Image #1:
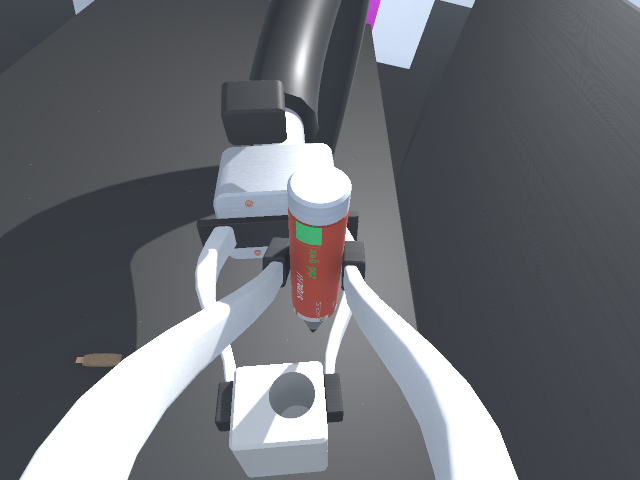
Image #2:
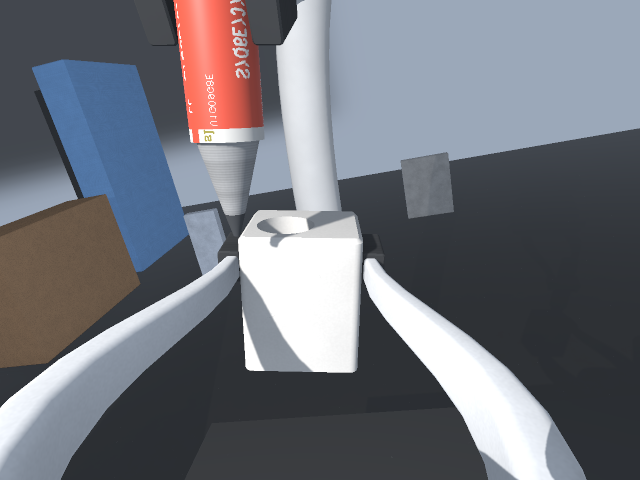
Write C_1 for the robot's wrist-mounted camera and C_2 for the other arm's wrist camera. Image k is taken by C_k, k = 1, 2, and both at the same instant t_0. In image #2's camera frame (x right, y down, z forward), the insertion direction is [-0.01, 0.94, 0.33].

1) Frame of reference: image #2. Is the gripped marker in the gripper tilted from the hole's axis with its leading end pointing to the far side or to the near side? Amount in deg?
Near side, 2°
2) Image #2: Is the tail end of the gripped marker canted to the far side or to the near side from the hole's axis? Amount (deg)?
Far side, 2°
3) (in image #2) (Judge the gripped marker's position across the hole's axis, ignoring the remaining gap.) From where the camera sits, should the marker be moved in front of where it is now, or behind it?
behind
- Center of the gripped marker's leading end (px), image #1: (313, 330)
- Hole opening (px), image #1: (292, 394)
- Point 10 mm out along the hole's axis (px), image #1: (290, 385)
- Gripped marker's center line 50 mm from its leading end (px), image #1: (315, 268)
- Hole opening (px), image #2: (285, 224)
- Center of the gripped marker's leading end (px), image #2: (237, 235)
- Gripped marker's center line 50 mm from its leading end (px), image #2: (219, 40)
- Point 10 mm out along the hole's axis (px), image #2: (285, 196)
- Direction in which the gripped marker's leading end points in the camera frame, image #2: [0.03, 0.96, 0.29]
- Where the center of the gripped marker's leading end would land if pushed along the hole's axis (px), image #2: (238, 252)
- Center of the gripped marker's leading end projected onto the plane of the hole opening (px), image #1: (313, 335)
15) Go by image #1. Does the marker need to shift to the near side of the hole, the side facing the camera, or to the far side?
near
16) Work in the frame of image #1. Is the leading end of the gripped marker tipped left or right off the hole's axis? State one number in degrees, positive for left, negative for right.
2
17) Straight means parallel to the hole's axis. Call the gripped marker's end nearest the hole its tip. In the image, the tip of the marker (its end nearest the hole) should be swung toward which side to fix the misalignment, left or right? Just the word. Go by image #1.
right
